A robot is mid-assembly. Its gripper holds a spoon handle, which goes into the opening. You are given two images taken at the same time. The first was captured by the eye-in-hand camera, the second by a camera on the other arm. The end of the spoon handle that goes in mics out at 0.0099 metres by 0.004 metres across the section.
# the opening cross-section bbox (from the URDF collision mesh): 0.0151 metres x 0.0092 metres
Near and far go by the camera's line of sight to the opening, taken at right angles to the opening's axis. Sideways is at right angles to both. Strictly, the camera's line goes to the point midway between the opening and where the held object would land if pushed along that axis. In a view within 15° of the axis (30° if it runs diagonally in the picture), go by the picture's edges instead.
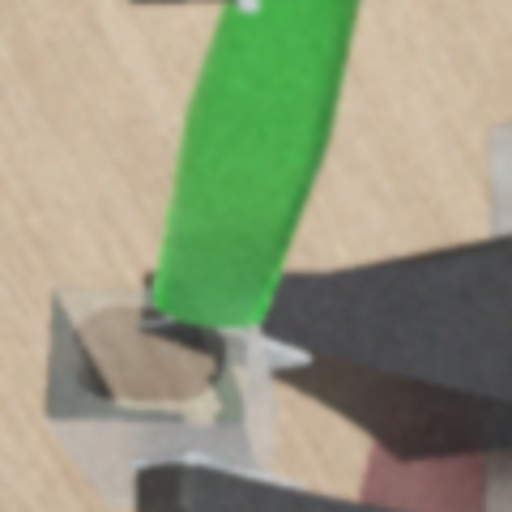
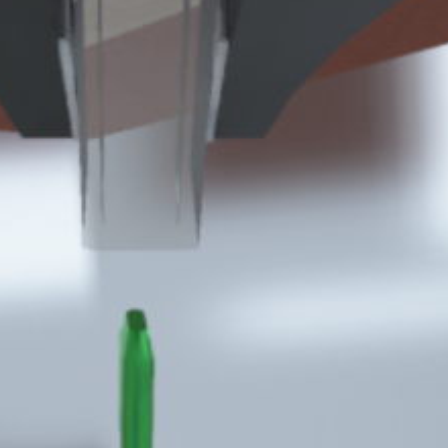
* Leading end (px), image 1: [205, 313]
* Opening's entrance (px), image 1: [147, 353]
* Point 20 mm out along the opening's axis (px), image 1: [116, 285]
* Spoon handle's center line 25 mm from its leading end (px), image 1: [232, 217]
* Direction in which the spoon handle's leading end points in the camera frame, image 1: [-0.17, 0.14, 0.98]
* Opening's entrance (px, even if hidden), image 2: [139, 205]
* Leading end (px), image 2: [136, 320]
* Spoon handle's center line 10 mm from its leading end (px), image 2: [136, 386]
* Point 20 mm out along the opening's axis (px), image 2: [137, 332]
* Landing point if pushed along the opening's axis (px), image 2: [137, 237]
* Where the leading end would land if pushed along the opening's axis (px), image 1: [218, 352]

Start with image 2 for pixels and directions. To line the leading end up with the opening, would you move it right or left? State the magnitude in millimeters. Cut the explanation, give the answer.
0 mm

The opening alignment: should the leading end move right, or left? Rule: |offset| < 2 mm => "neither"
neither

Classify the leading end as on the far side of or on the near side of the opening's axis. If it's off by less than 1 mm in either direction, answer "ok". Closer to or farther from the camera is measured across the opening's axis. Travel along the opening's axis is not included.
Near side

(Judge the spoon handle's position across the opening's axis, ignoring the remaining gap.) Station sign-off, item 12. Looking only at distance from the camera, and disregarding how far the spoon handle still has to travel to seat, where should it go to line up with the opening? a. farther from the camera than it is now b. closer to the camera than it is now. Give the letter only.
a

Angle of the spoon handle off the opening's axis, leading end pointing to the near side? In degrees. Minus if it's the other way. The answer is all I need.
-10

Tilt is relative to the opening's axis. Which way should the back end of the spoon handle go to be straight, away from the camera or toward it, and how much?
Away from the camera, 10 degrees.

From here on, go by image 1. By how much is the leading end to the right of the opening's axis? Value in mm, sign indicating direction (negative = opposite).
+6

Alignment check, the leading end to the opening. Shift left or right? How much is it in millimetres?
6 mm left

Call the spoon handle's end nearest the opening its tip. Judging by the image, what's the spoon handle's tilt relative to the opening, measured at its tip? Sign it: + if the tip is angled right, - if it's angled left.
-9°

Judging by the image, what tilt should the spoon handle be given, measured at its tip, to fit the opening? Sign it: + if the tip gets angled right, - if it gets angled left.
9°
